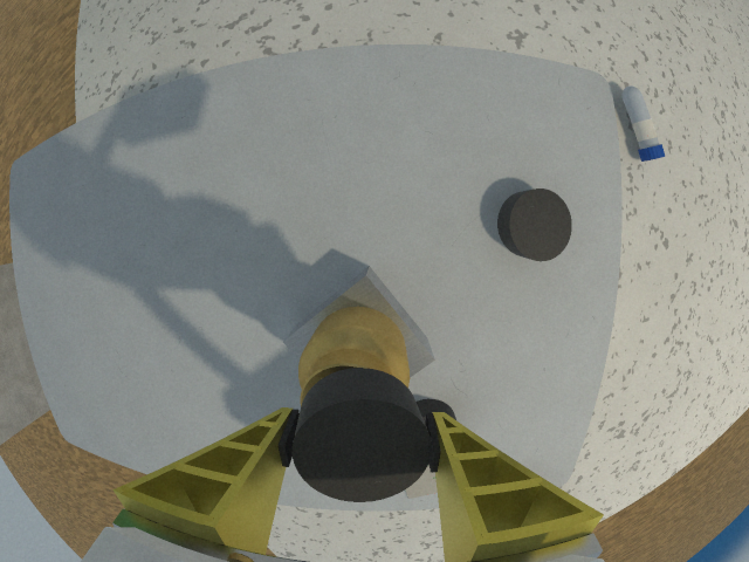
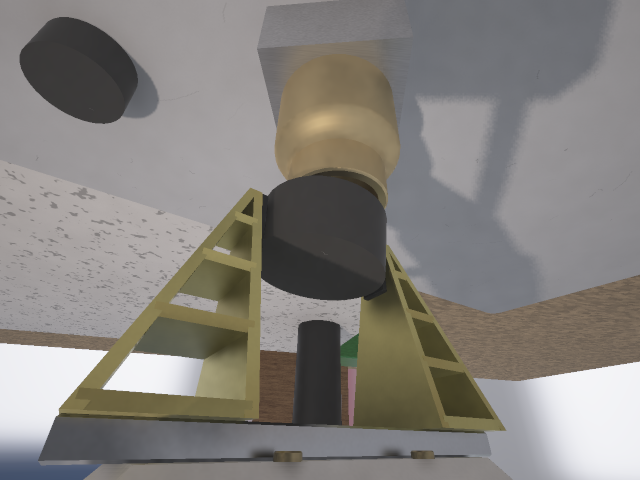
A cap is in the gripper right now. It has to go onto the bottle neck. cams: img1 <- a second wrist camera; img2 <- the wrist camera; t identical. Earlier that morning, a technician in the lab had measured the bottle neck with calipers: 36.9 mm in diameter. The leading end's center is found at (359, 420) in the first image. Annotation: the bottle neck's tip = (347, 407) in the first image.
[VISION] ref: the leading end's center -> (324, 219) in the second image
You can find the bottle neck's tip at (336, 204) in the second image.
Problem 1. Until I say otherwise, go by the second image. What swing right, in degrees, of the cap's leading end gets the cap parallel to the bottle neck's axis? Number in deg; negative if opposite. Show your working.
Leading end at (324, 219)
20 mm back along its center line: (316, 270)
If it were straight, that would be at (323, 272)
The difference has a component of 7.0 px left
At about 3.22 px/mm, that's 7.0 / 3.22 = 2.2 mm
Its tail end leans asin(2.2 / 20) = 6° that way, so its leading end points right
Answer: -6

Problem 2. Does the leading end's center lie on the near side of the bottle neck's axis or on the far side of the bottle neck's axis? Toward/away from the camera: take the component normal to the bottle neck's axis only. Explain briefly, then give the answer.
The second image: leading end at (324, 219), bottle neck at (336, 204)
The first image: leading end at (359, 420), bottle neck at (347, 407)
Let g be the gap along the axis, d the offset away from the second image's camera, and s the offset to the right in the second image
s ≈ -4.2 mm
In the second image it looks 5.0 mm out along the axis: 0.79 g + 0.61 d + 0.01 s = 5.0
In the first image it looks 3.7 mm out along the axis: 0.56 g - 0.57 d + 0.6 s = 3.7
Solving: g = 8.4 mm, d = -2.6 mm
Answer: Near side
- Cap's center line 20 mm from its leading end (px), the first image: (362, 456)
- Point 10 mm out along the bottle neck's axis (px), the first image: (344, 422)
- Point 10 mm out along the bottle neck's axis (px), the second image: (336, 227)
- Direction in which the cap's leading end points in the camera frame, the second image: [0.13, -0.82, 0.55]
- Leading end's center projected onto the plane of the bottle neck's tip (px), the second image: (325, 199)
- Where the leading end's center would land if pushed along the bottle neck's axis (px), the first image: (360, 407)
